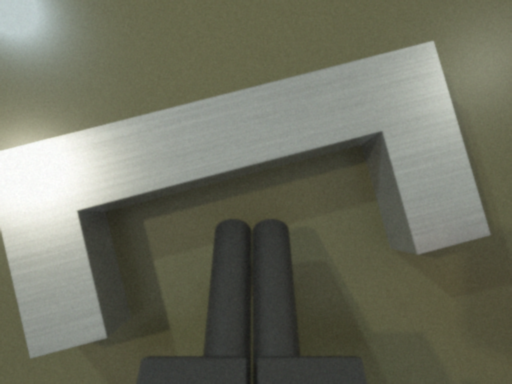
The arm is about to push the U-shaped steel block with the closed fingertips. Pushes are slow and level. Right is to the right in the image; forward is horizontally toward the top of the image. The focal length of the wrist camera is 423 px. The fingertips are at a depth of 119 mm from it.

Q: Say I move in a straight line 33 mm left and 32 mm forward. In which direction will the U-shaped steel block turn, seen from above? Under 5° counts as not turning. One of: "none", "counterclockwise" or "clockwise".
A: clockwise
